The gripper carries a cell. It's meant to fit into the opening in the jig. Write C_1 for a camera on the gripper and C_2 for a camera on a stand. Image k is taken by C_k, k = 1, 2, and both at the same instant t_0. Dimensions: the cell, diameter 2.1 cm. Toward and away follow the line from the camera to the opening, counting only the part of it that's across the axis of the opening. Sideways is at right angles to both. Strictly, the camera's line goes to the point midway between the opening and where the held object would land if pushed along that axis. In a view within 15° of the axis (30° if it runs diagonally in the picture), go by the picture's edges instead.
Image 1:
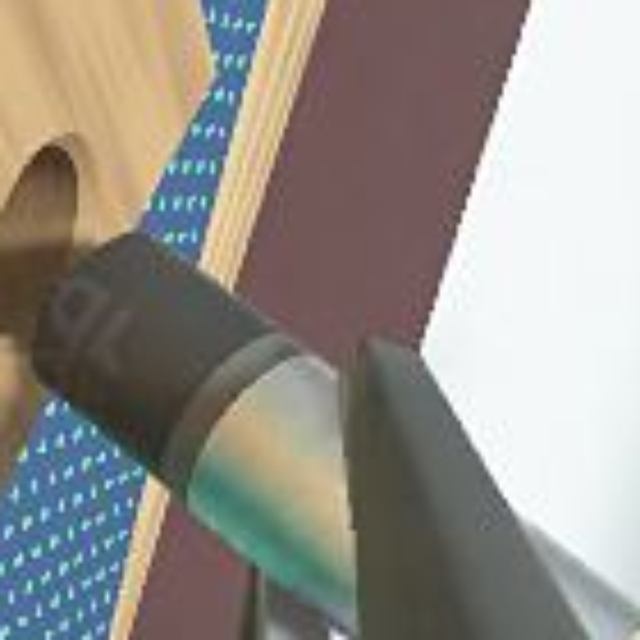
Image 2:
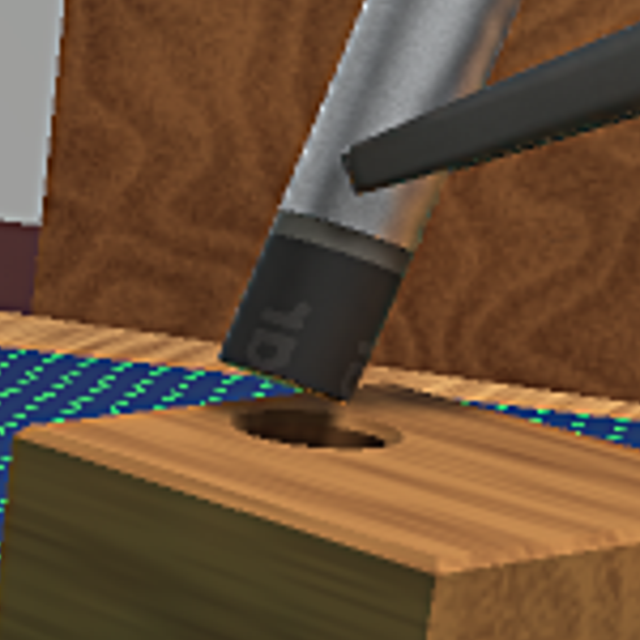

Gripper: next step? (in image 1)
Swing the cell's rear end 18.0 degrees up in the image and 9.3 degrees away from the camera, pivoting on its leading end. Shift the cell 4.9 mm up in the image and 7.9 mm toward the camera. Then guide it straight in.
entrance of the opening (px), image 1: (44, 244)
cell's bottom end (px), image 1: (98, 308)
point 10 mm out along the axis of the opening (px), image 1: (125, 269)
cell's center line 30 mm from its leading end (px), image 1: (293, 465)
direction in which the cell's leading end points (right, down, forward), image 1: [-0.76, -0.59, 0.28]
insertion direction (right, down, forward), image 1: [-0.94, -0.32, 0.16]
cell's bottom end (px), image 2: (282, 383)
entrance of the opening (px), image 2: (316, 429)
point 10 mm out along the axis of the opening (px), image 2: (325, 365)
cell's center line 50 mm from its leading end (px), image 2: (411, 75)
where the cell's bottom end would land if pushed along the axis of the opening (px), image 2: (277, 415)
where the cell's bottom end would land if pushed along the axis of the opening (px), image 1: (58, 295)
